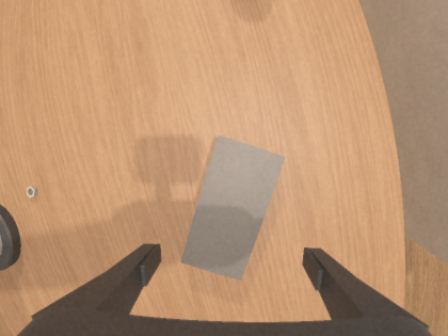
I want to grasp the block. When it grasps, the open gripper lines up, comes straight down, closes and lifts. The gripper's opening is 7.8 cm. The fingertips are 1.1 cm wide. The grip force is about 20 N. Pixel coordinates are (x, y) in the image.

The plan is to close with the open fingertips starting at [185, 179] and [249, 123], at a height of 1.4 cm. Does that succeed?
No
